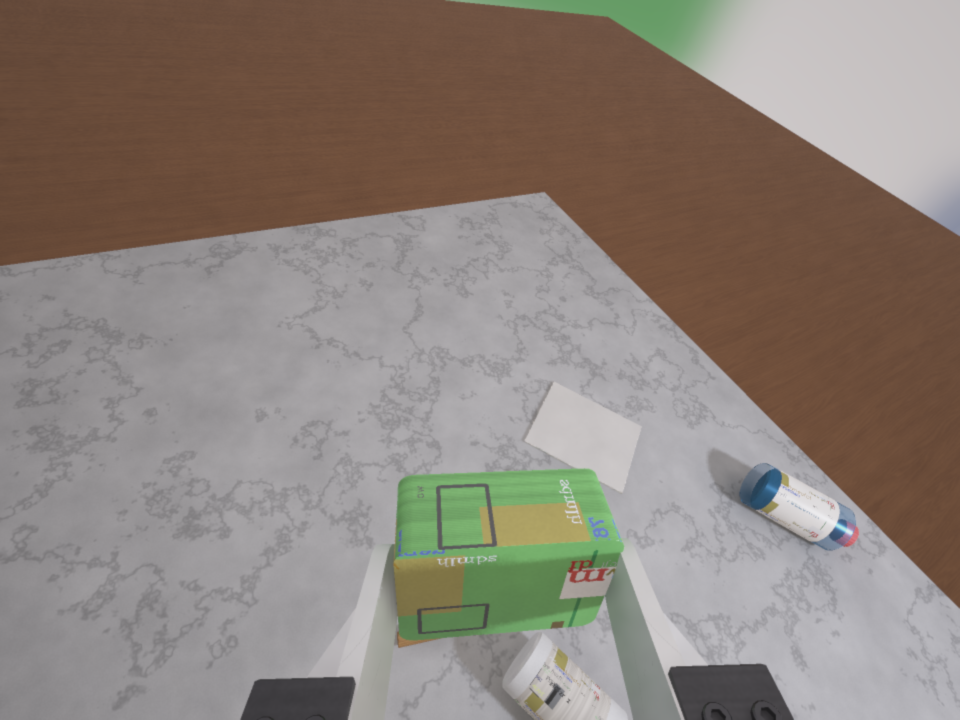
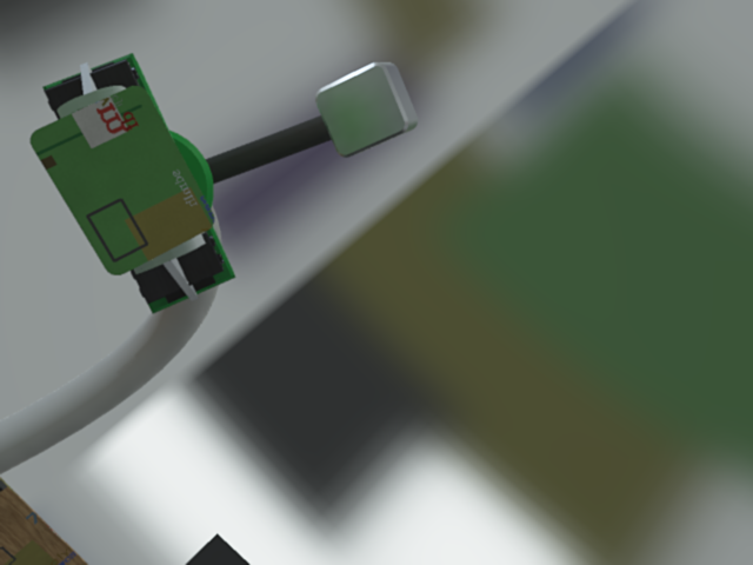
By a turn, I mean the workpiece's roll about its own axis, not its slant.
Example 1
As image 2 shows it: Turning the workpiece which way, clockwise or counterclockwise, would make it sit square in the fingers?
clockwise
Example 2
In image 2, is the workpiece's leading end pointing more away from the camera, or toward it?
toward
